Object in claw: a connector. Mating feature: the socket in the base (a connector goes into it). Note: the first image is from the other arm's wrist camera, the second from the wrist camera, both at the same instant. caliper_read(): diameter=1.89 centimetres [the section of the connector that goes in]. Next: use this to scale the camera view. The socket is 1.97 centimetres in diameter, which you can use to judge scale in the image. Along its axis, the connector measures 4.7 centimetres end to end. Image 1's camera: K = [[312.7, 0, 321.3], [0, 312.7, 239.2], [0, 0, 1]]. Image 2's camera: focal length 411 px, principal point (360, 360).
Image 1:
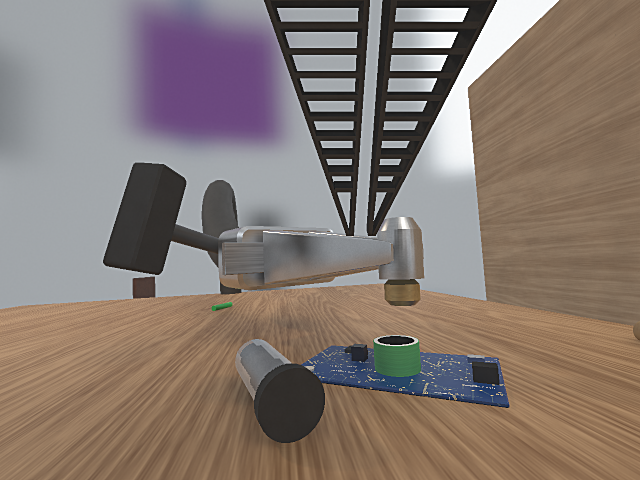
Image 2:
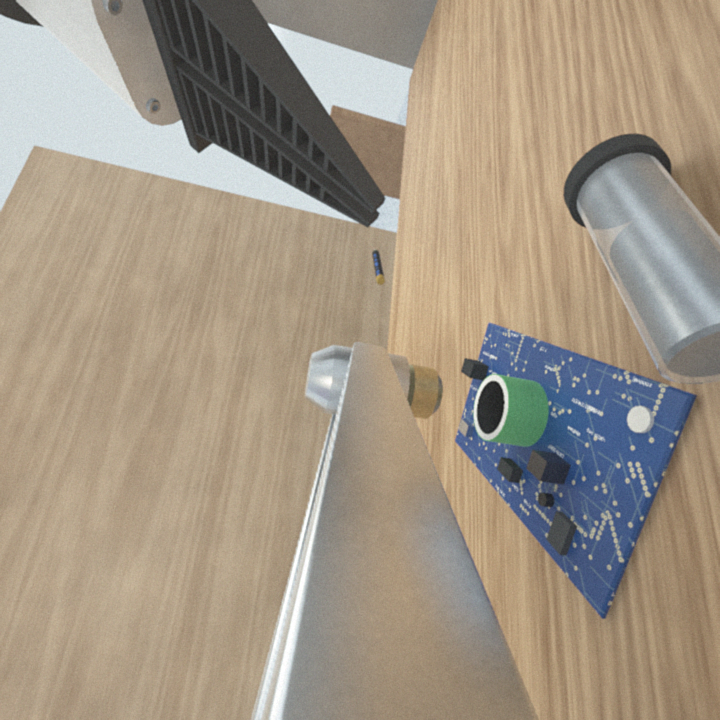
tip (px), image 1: (402, 304)
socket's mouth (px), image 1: (395, 340)
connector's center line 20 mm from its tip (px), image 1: (400, 267)
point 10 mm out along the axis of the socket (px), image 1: (394, 321)
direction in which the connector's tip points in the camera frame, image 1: [0.03, 1.00, -0.09]
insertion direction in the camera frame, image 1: [0.05, 1.00, -0.08]
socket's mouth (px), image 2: (489, 407)
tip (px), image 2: (435, 394)
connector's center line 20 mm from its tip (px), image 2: (383, 386)
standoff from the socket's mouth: 19.3 mm
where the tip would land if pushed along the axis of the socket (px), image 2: (483, 402)
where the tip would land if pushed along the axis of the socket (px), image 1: (405, 340)
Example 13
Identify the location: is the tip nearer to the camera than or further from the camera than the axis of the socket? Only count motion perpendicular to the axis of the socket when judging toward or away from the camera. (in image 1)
nearer
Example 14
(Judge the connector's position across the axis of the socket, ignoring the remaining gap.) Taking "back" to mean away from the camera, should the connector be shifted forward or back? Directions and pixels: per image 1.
back
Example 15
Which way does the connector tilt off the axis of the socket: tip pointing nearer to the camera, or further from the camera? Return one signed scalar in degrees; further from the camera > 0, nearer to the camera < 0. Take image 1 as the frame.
-1
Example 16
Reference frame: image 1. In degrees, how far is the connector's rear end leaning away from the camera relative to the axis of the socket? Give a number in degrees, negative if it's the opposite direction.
1
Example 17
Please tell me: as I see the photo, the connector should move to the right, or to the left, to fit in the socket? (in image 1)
To the left
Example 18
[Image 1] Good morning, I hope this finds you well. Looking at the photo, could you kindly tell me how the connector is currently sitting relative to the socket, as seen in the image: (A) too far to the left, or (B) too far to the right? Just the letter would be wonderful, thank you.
B
